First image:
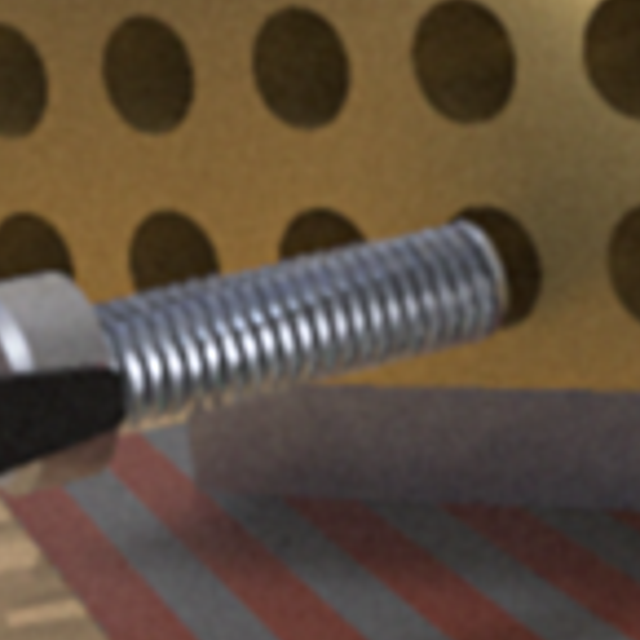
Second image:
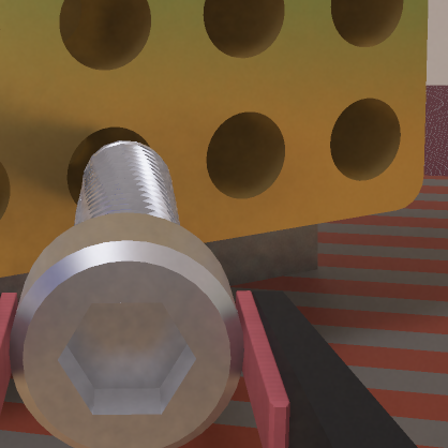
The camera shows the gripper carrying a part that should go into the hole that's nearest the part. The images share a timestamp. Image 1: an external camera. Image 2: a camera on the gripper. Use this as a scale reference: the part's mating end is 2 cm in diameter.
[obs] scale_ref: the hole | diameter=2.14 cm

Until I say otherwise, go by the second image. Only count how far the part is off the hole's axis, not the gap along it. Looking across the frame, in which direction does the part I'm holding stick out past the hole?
To the right.

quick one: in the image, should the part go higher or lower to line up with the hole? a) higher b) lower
a

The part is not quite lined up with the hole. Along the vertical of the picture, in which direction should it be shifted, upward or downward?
Upward

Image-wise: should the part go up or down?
Up

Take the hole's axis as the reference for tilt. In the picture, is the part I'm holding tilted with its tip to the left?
No
